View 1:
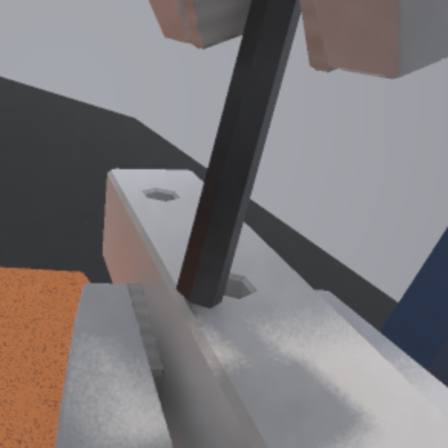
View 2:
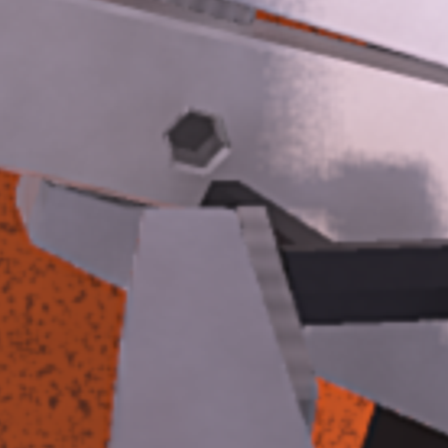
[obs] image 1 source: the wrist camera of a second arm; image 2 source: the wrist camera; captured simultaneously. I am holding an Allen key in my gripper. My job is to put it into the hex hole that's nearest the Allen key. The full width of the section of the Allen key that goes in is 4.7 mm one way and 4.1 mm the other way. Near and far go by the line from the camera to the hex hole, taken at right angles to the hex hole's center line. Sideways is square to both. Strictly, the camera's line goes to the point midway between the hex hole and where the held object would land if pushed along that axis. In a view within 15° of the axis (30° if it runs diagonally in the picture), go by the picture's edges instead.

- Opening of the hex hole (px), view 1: (227, 283)
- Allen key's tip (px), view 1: (197, 297)
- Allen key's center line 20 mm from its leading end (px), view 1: (248, 108)
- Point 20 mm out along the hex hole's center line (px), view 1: (246, 104)
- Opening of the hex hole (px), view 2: (196, 141)
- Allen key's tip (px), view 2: (225, 204)
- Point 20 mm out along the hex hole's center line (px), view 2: (238, 219)
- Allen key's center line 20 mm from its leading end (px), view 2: (272, 242)
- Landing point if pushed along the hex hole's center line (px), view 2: (224, 202)
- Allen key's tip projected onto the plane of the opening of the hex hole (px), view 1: (197, 302)
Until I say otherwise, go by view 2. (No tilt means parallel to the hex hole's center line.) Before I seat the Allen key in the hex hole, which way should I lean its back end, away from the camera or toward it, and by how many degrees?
Away from the camera, by 10 degrees.
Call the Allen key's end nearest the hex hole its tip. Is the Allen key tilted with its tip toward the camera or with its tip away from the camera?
It's tilted 10° with its tip away from the camera.
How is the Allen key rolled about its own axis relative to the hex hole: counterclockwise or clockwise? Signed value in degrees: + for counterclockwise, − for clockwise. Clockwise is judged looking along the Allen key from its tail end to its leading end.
15
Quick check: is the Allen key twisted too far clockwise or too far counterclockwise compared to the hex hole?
counterclockwise
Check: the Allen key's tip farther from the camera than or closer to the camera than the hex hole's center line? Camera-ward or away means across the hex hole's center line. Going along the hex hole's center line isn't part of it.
Farther
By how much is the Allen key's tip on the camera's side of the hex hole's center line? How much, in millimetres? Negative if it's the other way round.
-6
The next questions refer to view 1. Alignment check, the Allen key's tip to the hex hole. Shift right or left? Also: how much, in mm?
3 mm right
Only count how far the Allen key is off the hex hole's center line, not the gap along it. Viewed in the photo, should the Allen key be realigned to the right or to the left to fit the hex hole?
Right
